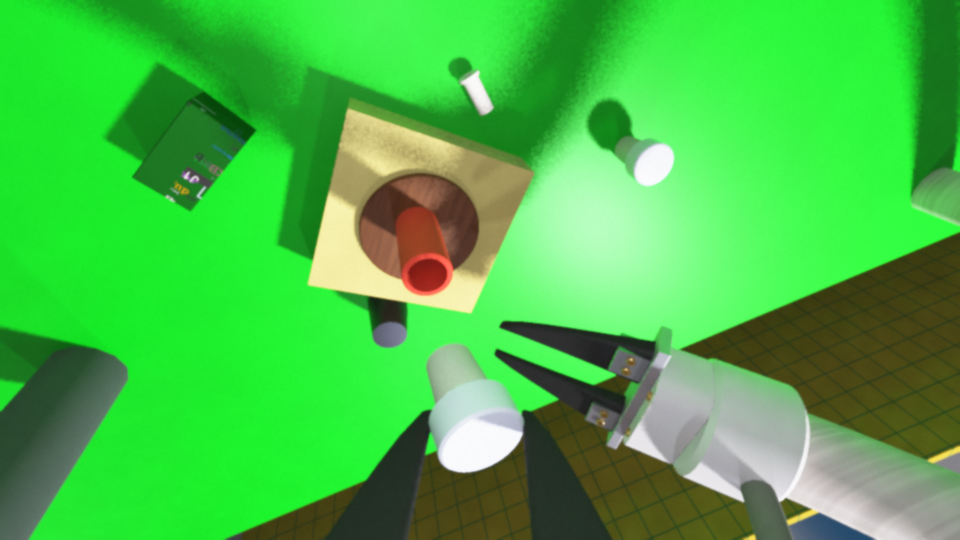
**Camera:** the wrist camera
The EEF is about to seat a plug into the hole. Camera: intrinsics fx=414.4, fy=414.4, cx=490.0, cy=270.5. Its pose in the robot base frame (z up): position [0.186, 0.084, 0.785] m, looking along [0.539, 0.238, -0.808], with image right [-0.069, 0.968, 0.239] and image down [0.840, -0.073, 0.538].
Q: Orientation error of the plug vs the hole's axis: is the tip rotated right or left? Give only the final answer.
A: left

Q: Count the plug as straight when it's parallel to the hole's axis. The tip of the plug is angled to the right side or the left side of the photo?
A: It is angled to the left side.

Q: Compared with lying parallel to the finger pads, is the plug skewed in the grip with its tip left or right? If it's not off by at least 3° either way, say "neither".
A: left

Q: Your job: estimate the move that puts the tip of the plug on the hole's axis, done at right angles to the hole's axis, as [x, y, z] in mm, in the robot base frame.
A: [4.3, -0.4, 0.0]

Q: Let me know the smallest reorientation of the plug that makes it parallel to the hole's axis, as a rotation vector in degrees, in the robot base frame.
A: [8, 1, 0]

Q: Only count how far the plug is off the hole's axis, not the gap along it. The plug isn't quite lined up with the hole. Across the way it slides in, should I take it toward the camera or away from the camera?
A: away

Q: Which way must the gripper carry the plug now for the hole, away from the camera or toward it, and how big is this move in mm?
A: Away from the camera, 4.1 mm.

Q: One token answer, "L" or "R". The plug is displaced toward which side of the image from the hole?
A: R

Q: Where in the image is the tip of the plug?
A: (449, 361)

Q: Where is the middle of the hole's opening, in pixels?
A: (427, 275)

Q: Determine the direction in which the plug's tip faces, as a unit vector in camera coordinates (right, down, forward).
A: [-0.37, -0.51, 0.78]

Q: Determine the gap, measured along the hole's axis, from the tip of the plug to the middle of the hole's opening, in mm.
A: 67.3

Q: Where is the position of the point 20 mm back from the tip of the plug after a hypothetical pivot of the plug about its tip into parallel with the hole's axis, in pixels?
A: (458, 402)

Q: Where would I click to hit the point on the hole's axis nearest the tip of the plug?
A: (447, 369)

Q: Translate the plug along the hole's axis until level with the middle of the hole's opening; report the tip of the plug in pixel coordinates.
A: (428, 268)
